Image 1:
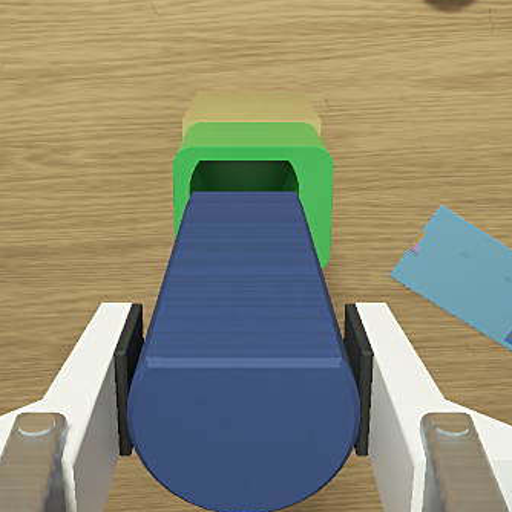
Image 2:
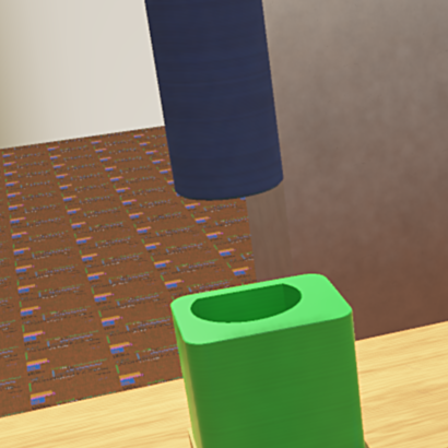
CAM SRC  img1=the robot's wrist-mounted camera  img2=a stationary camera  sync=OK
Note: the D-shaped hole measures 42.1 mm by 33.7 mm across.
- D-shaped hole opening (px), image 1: (244, 192)
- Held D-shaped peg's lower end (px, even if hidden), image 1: (244, 224)
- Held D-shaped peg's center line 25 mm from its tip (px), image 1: (244, 251)
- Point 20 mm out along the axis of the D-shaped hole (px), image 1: (244, 207)
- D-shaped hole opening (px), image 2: (246, 301)
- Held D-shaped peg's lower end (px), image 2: (229, 186)
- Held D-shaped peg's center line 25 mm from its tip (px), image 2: (220, 117)
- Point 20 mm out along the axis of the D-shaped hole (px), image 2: (239, 251)
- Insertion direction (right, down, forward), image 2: [0.07, 0.92, 0.39]
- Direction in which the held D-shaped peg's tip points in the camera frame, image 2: [0.08, 0.92, 0.38]
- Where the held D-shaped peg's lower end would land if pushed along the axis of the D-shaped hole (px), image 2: (245, 300)
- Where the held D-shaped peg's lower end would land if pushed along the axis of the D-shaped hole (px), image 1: (244, 189)

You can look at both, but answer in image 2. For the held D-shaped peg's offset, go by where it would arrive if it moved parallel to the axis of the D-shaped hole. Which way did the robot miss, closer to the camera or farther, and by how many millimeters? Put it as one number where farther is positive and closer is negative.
+1.4 mm

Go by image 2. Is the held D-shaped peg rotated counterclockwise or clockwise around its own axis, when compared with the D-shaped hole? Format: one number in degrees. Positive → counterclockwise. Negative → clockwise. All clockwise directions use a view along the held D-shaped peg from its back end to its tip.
0.0

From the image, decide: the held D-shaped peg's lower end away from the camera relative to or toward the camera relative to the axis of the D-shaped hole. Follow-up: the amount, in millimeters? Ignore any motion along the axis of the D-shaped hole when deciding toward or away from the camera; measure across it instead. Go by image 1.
1.5 mm toward

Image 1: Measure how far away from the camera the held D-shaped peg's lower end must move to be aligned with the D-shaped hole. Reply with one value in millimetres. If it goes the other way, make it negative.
1.5
